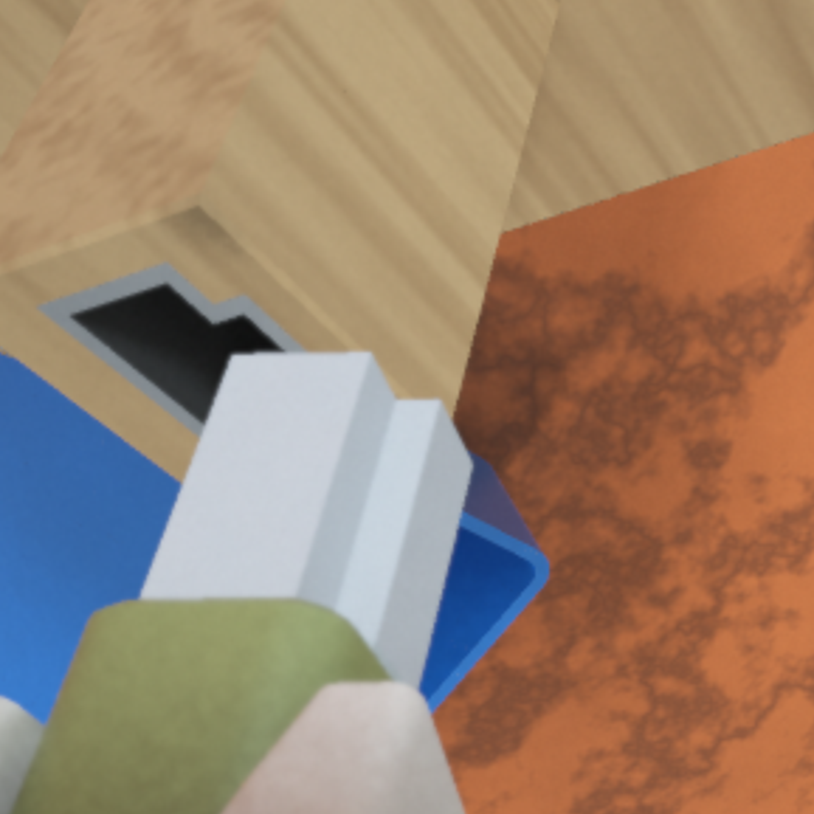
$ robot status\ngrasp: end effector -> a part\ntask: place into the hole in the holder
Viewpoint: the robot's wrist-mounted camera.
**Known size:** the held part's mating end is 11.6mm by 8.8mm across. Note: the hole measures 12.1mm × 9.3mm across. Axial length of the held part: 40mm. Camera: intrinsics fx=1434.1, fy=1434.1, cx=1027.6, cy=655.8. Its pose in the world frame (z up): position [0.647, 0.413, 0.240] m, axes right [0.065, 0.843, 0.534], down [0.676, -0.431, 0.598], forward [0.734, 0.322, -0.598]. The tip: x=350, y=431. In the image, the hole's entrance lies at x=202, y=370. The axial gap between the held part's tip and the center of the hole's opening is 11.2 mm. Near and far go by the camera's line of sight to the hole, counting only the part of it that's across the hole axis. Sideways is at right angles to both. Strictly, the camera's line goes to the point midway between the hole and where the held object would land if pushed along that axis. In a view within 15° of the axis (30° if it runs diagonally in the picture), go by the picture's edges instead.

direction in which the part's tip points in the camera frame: [-0.02, -0.84, 0.54]
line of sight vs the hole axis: 52°
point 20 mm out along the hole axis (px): x=91, y=651
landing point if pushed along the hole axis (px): x=397, y=280
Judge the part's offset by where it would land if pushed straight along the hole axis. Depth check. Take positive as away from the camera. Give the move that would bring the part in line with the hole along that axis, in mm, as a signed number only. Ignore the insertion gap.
+14
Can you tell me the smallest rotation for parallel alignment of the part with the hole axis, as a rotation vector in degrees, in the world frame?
[0, 0, 0]
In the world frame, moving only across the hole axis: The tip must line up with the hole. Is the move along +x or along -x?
+x
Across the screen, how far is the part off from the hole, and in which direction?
8 mm to the right
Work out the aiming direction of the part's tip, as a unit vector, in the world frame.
[-0.17, 0.52, -0.84]
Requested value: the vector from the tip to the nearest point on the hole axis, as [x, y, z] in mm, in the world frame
[5.8, -11.8, -8.4]
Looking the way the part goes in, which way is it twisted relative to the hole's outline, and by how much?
Clockwise, 19°
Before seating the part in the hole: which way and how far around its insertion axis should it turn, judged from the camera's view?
counterclockwise 19°
